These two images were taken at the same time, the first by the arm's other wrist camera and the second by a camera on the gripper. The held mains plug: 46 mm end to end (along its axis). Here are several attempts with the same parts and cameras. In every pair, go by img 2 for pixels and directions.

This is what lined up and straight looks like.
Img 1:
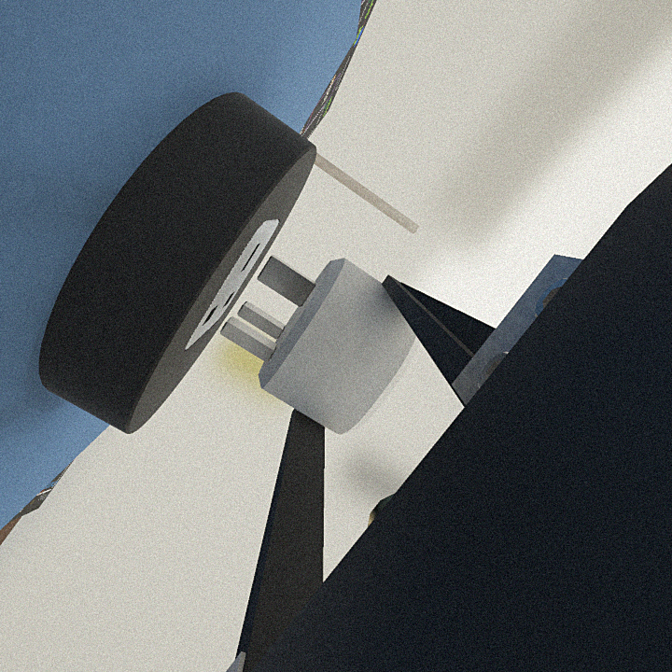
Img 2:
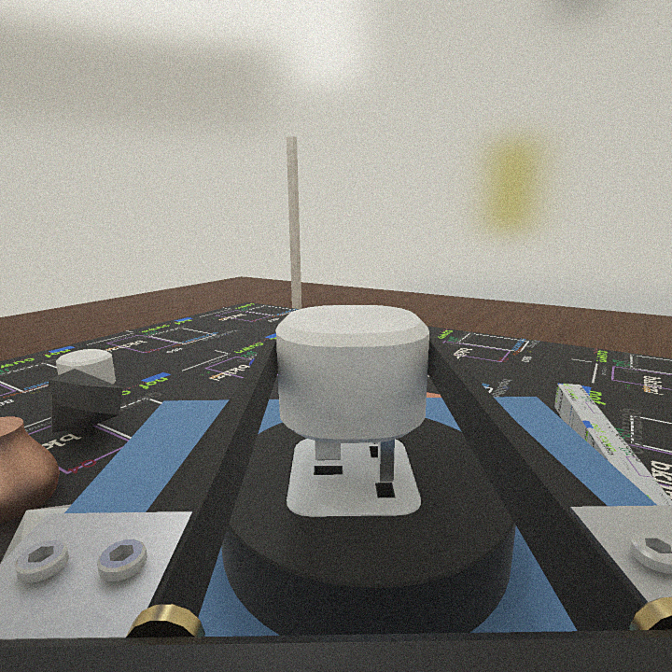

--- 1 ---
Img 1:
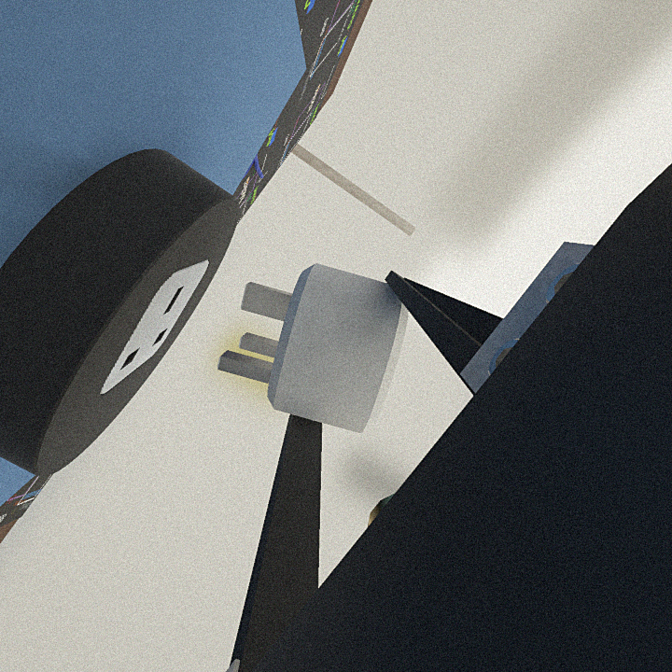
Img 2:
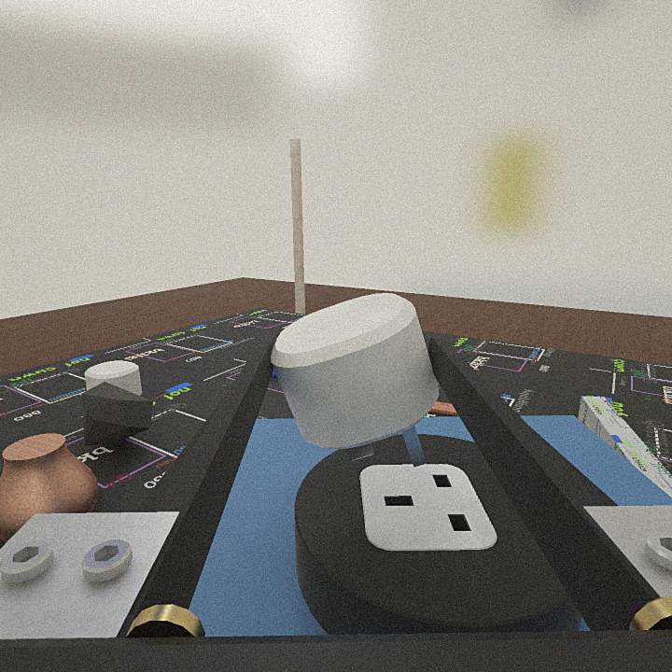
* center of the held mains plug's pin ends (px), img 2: [383, 448]

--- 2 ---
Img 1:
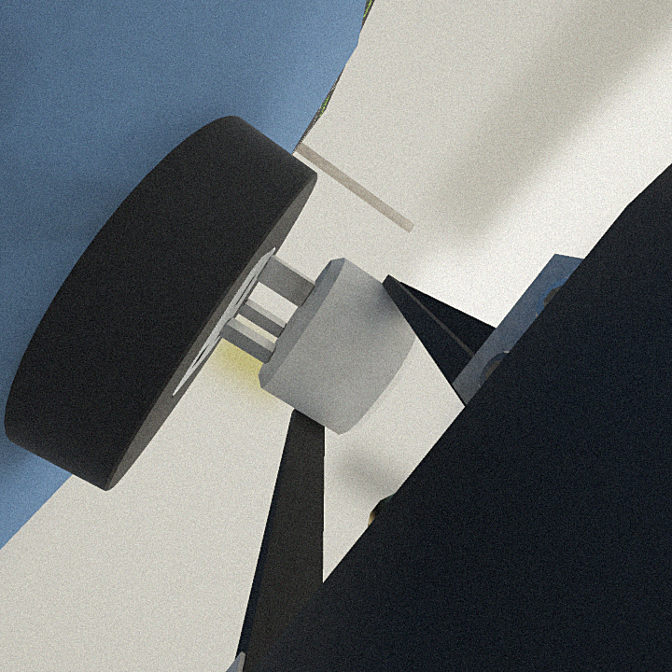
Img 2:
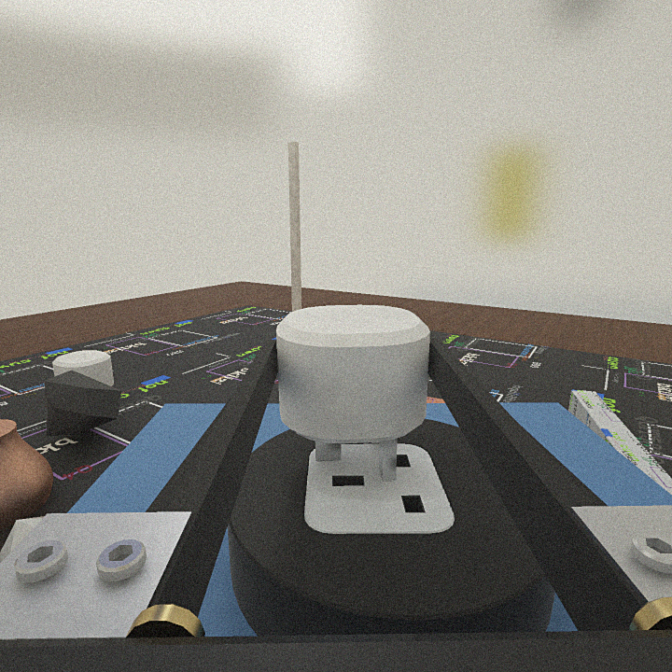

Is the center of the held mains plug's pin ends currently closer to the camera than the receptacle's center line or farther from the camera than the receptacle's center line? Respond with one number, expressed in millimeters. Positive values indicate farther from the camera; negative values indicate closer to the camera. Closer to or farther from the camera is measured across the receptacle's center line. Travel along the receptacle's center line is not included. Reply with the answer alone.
12
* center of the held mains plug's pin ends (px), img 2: [351, 457]
